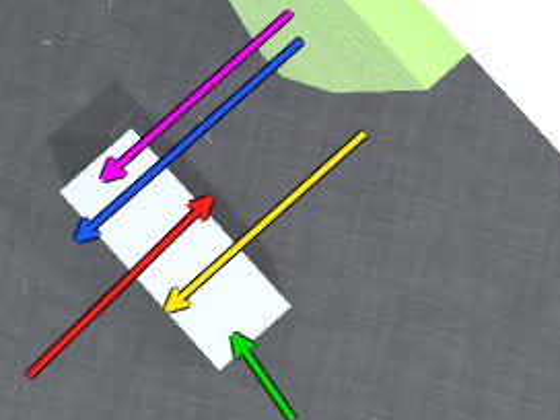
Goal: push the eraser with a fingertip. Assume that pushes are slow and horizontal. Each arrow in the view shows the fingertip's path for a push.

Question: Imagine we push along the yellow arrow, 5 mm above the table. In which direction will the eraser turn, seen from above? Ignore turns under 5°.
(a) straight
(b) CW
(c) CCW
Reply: b
